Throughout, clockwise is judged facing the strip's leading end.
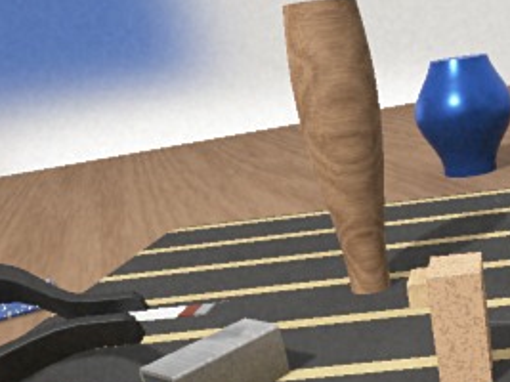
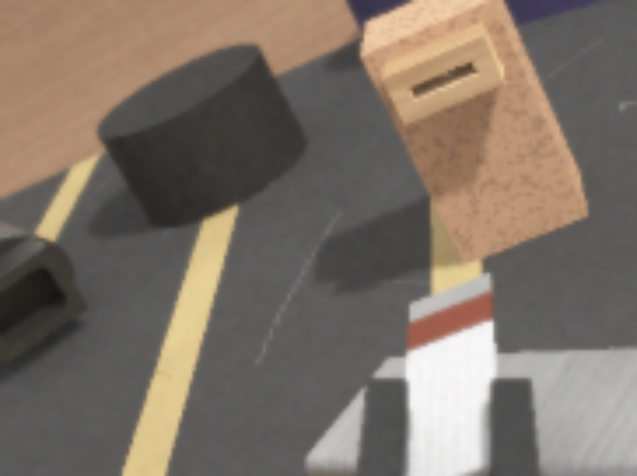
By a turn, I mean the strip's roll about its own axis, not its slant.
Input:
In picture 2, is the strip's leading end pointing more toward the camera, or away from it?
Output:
away
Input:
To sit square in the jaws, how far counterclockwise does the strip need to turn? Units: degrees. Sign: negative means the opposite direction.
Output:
24
